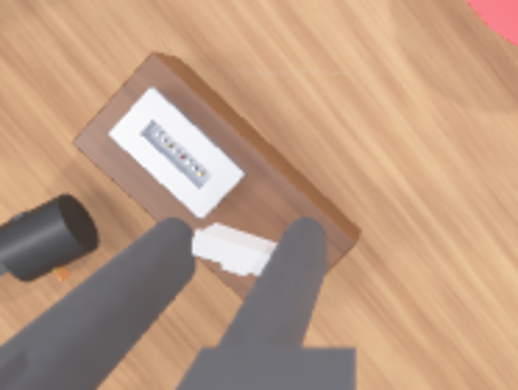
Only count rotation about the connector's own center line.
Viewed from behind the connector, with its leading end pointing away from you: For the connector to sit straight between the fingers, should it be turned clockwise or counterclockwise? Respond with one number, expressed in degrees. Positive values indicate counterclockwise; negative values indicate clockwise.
18.8
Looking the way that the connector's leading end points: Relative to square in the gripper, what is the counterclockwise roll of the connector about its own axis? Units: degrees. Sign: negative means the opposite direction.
-18.8
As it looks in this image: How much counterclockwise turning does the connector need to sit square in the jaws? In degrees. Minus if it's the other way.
18.8
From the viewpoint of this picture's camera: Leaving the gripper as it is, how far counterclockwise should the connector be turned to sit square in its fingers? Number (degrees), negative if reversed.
18.8
